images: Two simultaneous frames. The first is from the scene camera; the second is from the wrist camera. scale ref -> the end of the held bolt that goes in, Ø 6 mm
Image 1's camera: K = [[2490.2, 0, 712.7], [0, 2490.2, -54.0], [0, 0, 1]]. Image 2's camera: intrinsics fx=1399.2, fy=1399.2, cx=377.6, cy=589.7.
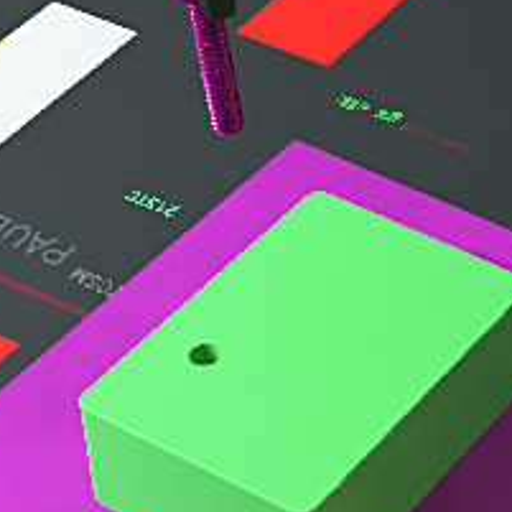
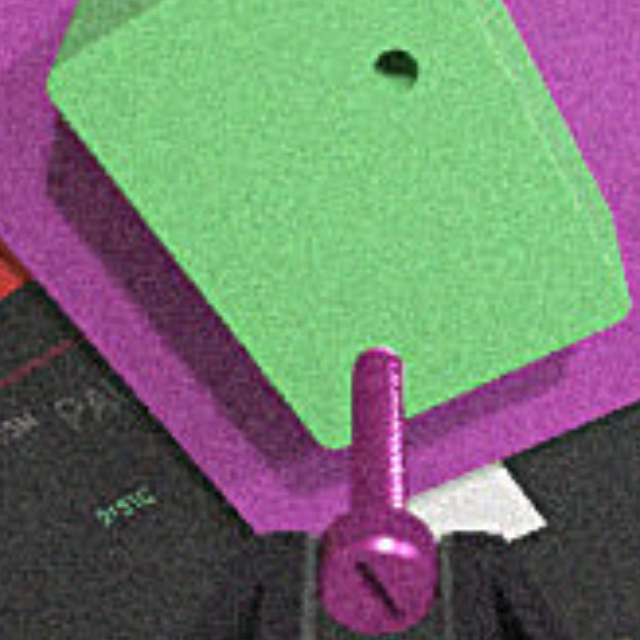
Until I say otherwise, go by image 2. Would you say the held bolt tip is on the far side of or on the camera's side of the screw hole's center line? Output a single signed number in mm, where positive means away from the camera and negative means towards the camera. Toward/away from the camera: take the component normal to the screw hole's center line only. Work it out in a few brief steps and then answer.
Image 2: tip at [378, 368], screw hole at [395, 71]
Image 1: tip at [229, 126], screw hole at [204, 354]
Let g be the gap along the axis, d the offset away from image 2's camera, and s the offset to the right in image 2
s ≈ -1.8 mm
In image 2 it looks 31.4 mm out along the axis: 0.41 g + 0.91 d + 0.01 s = 31.4
In image 1 it looks 41.3 mm out along the axis: 0.73 g + 0.18 d + 0.66 s = 41.3
Solving: g = 55.9 mm, d = 9.3 mm
Answer: 9.3

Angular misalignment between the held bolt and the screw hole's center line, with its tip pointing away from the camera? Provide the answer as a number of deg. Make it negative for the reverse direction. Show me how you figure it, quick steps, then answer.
Tip at [378, 368]
30 mm back along its center line: [378, 531]
If it were straight, that would be at [375, 549]
The difference has a component of 17.1 px towards the camera
At about 7.54 px/mm, that's 17.1 / 7.54 = 2.3 mm
Its back end leans asin(2.3 / 30) = 4° that way, so its tip points away from the camera
Answer: 4
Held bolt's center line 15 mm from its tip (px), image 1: [216, 63]
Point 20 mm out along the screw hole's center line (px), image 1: [196, 279]
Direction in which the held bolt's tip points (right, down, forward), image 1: [0.04, 0.81, 0.59]
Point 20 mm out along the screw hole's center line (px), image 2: [395, 141]
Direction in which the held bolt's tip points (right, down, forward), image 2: [0.00, -0.65, 0.76]
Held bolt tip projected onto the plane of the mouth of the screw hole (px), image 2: [381, 134]
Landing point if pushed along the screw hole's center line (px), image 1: [251, 345]

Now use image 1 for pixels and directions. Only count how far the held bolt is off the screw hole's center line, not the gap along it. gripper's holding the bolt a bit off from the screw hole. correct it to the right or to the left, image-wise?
to the left

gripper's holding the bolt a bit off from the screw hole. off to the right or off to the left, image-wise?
to the right
